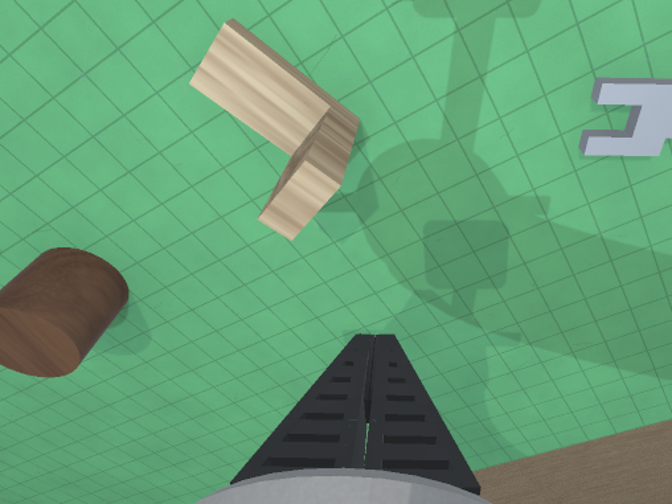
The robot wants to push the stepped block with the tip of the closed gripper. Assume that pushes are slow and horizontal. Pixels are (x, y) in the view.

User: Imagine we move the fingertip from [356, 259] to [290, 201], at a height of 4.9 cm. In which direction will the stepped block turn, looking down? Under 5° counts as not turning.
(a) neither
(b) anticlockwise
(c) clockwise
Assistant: c
